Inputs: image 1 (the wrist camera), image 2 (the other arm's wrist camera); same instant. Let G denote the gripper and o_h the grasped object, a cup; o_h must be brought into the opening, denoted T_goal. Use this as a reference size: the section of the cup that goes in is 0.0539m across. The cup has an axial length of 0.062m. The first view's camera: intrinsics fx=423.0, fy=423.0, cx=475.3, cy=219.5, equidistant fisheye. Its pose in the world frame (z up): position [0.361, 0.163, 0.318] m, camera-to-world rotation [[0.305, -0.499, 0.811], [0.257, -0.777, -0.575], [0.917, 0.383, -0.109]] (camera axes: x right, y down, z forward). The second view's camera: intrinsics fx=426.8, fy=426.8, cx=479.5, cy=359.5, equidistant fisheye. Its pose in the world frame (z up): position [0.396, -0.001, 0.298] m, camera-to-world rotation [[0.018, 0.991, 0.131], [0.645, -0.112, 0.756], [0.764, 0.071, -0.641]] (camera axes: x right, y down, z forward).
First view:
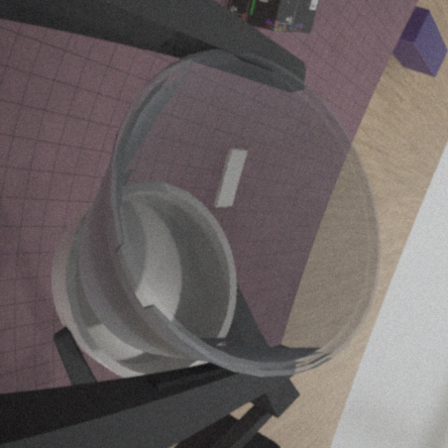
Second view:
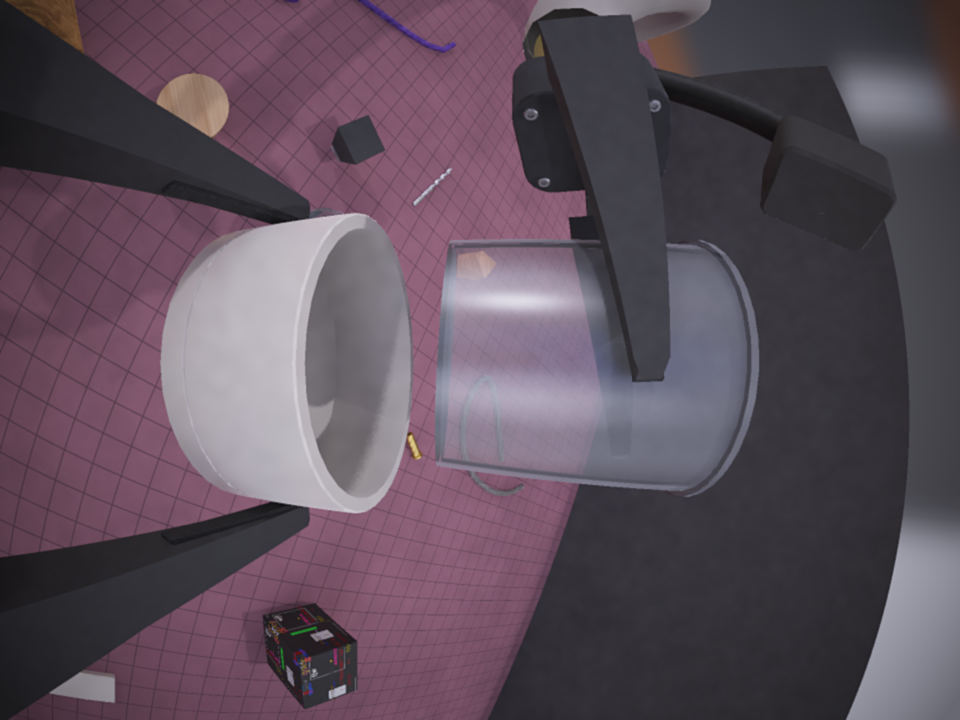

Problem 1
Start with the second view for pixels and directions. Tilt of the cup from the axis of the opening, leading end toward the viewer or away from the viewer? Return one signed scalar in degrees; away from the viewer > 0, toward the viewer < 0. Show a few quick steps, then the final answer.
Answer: If it were straight, the cup would be seen about 78° from end-on
It's seen about 87° from end-on
Its back end leans 87 - 78 = 9° away from the viewer, so its leading end points toward the viewer
Answer: -9

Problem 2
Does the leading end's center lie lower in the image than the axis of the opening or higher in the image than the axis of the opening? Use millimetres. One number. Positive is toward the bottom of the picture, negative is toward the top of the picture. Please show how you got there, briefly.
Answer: Leading end at (444, 353), opening at (372, 363)
Gap along the axis ≈ 15.3 mm
Pushed straight in, it lands at (384, 353)
Its miss has a component of 9.7 px toward the top of the picture
Scale that way ≈ 4.17 px/mm
Offset = 9.7 / 4.17 = 2.3 mm
Answer: -2.3

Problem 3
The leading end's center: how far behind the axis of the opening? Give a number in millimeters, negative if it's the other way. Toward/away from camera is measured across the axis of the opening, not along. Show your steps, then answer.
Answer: The second view: leading end at (444, 353), opening at (372, 363)
The first view: leading end at (159, 263), opening at (158, 283)
Let g be the gap along the axis, d the offset away from the second view's camera, and s the offset downward in the second view
s ≈ -2.3 mm
In the second view it looks 17.2 mm out along the axis: 0.93 g + 0.37 d = 17.2
In the first view it looks -5.9 mm across the axis (down is positive): -0.87 d - 0.49 s = -5.9
Solving: g = 15.3 mm, d = 8.1 mm
Answer: 8.1
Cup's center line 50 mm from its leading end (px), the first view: (241, 216)
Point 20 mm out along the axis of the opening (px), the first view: (182, 283)
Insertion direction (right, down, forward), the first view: [-0.91, 0.10, 0.40]
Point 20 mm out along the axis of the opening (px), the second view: (457, 363)
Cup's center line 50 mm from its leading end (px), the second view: (640, 365)
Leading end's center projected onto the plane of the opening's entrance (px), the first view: (143, 264)

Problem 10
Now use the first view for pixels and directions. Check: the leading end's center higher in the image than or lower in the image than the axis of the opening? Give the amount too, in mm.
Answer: Higher, 6.2 mm

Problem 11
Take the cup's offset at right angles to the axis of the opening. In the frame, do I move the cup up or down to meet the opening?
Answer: down
